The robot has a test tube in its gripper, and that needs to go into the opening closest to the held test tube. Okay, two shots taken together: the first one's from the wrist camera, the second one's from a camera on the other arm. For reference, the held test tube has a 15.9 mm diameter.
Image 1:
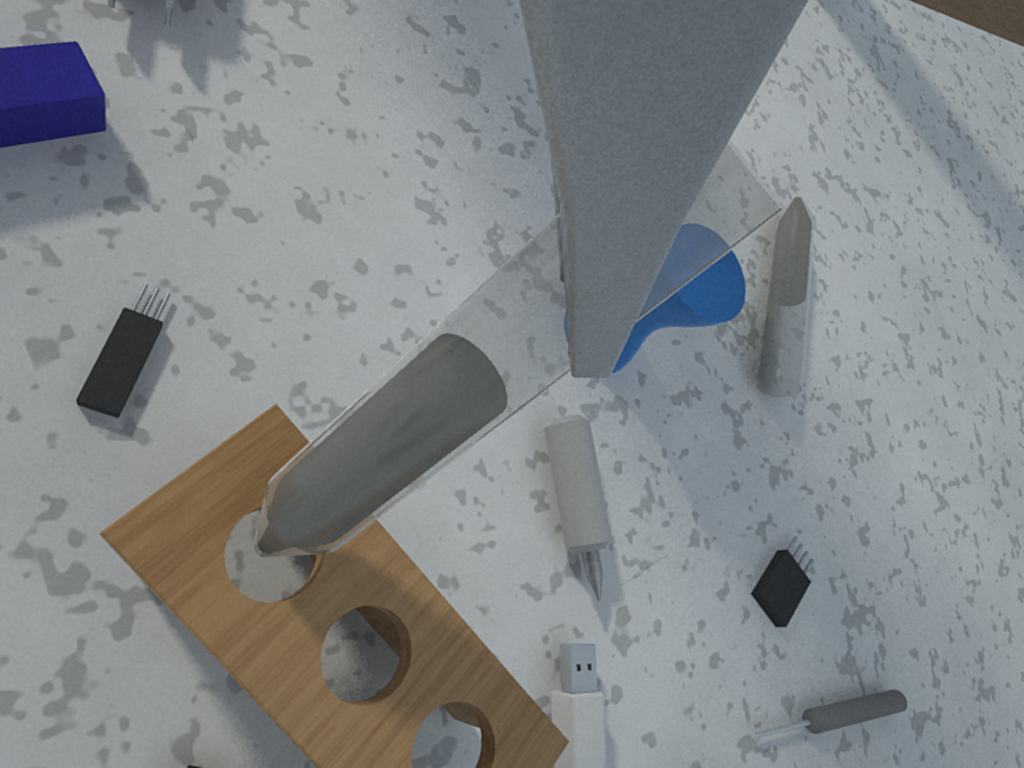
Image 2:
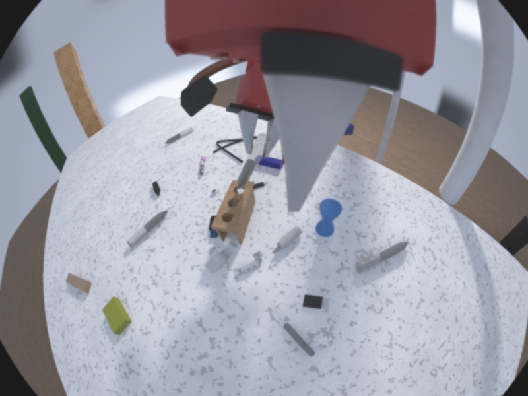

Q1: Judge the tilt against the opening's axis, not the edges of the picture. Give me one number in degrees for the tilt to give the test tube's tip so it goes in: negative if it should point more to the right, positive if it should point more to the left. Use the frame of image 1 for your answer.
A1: -18°
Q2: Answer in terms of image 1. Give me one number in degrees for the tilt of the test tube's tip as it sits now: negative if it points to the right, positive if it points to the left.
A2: +18°
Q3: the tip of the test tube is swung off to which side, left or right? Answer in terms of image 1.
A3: left
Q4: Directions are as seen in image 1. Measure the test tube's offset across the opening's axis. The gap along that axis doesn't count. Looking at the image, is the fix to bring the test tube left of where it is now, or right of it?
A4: The fix is to bring it right.
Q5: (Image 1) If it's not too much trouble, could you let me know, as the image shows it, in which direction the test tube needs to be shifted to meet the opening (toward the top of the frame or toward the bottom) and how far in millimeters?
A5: Toward the bottom of the frame, 1 mm
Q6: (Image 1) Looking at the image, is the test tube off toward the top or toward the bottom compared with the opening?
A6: It's off toward the top of the image.
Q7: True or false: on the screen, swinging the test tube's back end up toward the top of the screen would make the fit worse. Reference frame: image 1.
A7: True
